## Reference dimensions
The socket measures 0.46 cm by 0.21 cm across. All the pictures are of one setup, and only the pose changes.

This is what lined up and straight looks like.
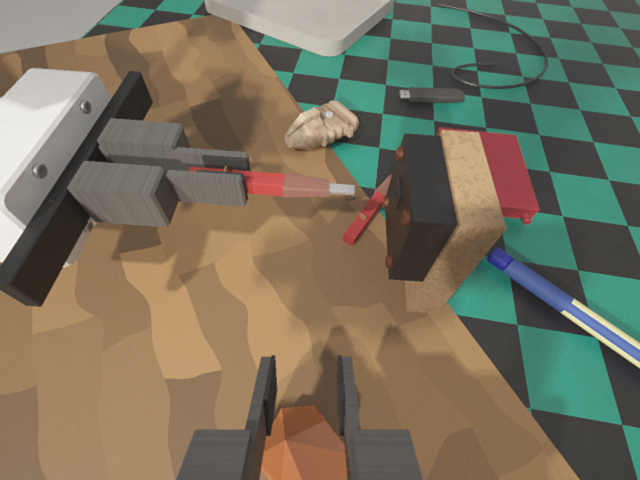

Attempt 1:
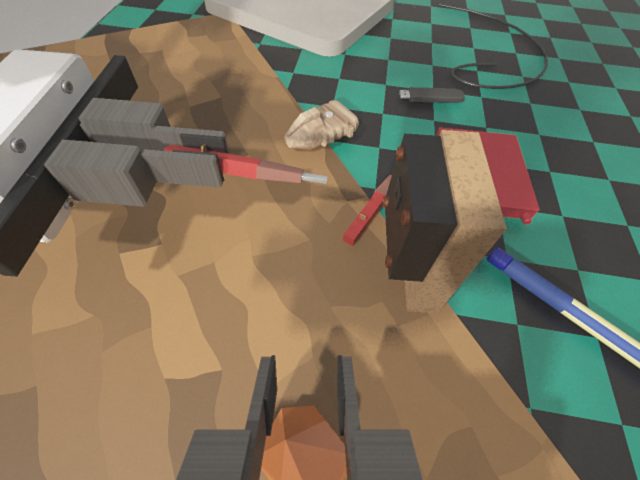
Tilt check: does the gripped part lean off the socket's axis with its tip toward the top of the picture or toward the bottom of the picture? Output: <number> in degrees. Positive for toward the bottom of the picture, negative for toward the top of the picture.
+5
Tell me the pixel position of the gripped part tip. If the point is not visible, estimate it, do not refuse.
(326, 180)
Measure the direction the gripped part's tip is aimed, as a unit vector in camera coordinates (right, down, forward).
[0.99, 0.16, 0.00]

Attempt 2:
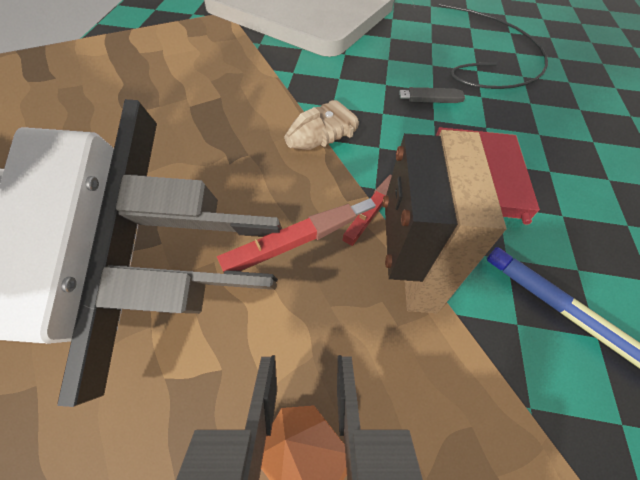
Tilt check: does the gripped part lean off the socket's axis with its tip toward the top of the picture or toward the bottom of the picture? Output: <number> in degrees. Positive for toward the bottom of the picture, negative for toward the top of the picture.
-24
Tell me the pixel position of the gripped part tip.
(372, 202)
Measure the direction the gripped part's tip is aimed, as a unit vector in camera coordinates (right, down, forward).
[0.88, -0.39, 0.27]

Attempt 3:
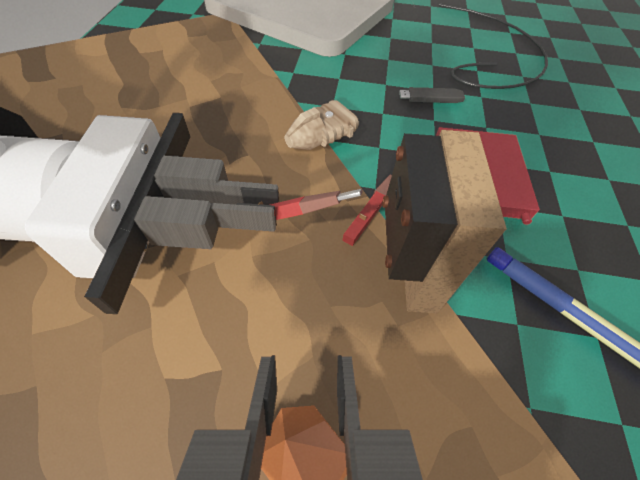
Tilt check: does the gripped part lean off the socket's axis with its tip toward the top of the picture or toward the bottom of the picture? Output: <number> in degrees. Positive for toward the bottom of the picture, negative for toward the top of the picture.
-16
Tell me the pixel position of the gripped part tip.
(361, 192)
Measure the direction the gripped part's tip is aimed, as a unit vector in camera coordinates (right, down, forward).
[0.88, -0.15, -0.45]

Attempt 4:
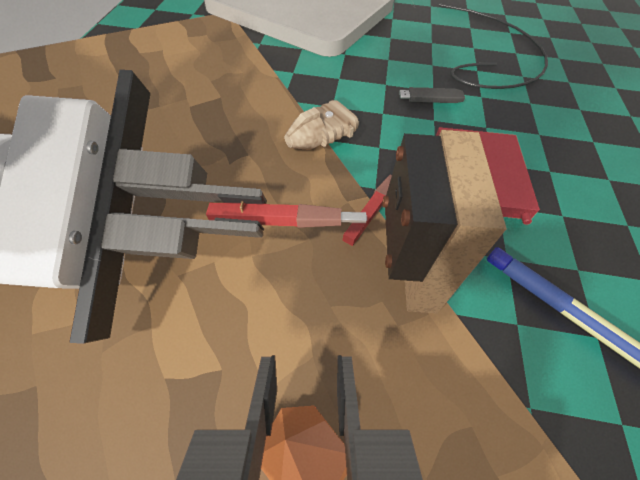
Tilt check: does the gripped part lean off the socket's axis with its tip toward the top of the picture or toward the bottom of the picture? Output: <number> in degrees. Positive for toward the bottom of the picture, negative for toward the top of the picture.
-3
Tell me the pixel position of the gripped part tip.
(366, 217)
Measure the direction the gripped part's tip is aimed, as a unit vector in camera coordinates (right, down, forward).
[1.00, 0.03, -0.07]

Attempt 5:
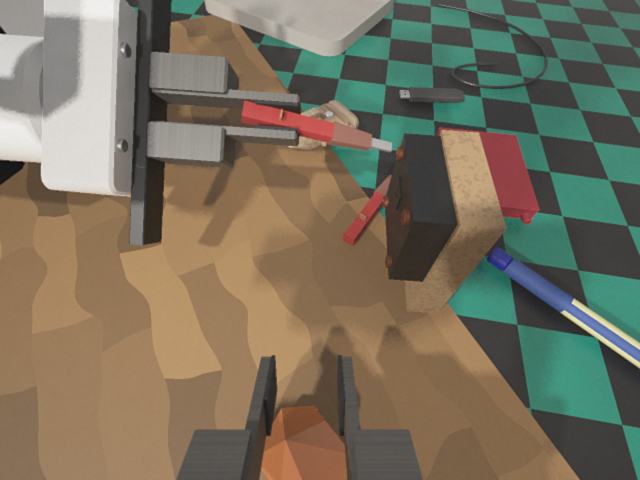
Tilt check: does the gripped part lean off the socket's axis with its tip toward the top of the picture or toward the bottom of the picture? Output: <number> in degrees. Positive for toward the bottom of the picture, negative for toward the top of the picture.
+8
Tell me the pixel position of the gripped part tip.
(390, 147)
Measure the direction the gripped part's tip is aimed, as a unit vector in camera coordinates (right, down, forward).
[0.96, 0.16, 0.23]
